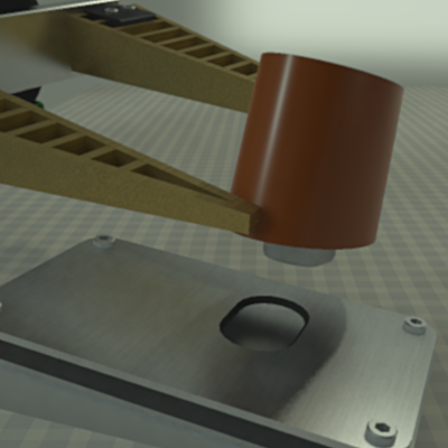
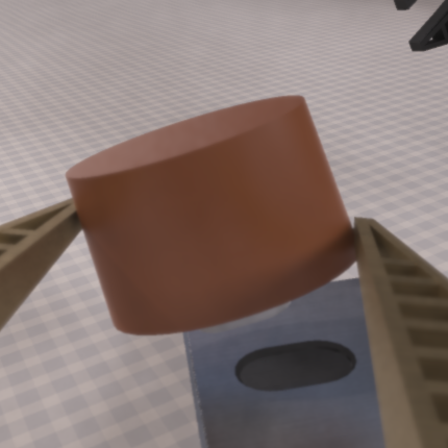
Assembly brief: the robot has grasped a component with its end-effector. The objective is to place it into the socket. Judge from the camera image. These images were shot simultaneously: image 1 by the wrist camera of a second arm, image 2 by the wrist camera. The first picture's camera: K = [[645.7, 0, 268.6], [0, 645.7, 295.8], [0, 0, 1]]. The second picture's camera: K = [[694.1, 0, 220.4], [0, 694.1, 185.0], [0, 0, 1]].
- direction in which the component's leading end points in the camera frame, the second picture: [0.30, 0.90, 0.30]
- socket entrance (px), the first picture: (265,321)
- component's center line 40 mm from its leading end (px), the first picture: (335,81)
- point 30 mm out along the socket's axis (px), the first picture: (283,198)
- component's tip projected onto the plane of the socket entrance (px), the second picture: (249,364)
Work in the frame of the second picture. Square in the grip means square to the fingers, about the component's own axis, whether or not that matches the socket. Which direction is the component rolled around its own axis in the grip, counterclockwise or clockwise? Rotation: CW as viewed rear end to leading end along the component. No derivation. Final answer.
counterclockwise
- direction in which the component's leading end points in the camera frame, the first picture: [-0.19, 0.95, 0.26]
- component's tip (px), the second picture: (243,310)
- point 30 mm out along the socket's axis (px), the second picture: (284,238)
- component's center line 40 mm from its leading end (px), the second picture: (185,142)
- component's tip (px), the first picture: (298,256)
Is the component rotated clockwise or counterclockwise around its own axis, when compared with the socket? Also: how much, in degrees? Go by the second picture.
clockwise, 7°
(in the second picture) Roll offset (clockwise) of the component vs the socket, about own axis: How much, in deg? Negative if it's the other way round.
7
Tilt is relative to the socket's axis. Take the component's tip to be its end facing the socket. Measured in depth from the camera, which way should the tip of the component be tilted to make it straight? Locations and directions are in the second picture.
Toward the camera
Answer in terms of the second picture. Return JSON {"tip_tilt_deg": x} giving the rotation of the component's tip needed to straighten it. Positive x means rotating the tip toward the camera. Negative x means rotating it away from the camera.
{"tip_tilt_deg": 2}
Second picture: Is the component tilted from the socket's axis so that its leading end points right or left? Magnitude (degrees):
right, 12°
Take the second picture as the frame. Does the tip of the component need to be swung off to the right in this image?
No.
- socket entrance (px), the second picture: (295,364)
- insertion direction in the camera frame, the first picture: [-0.13, 0.89, 0.45]
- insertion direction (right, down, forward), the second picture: [0.10, 0.95, 0.29]
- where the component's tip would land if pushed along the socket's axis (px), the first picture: (290,307)
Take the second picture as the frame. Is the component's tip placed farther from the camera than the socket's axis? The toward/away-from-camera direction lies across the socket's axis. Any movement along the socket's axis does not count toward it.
yes
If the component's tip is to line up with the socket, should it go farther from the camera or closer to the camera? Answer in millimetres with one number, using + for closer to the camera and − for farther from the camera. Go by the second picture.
1.5
